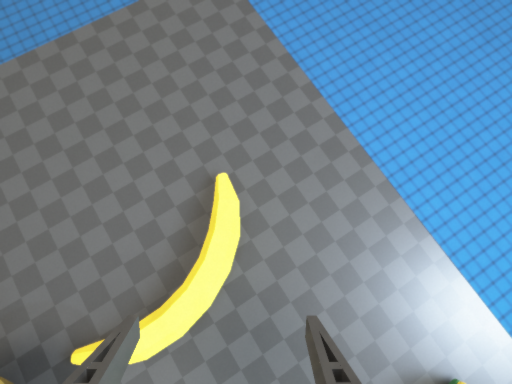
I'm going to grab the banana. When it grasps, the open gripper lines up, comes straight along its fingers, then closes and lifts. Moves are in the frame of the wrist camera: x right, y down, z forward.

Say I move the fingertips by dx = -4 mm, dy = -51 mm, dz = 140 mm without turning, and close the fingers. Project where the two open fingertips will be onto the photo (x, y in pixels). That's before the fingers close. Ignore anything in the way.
(196, 194) and (275, 194)

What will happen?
The fingers miss it, and close on air.
